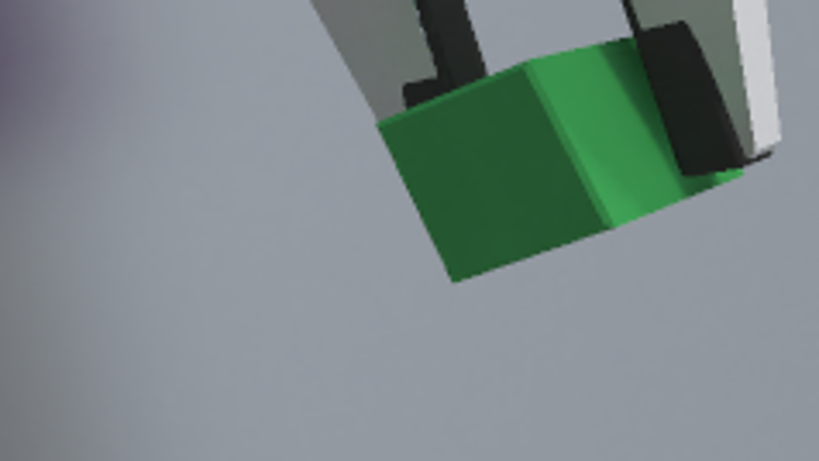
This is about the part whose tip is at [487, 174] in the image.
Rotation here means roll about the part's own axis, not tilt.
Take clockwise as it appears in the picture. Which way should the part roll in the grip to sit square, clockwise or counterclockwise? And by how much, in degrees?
Clockwise, 9°

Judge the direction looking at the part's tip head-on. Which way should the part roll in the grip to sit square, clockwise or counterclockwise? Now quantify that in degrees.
Clockwise, 9°

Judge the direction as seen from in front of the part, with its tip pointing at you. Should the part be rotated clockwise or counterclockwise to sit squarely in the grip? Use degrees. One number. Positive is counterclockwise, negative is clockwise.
-9
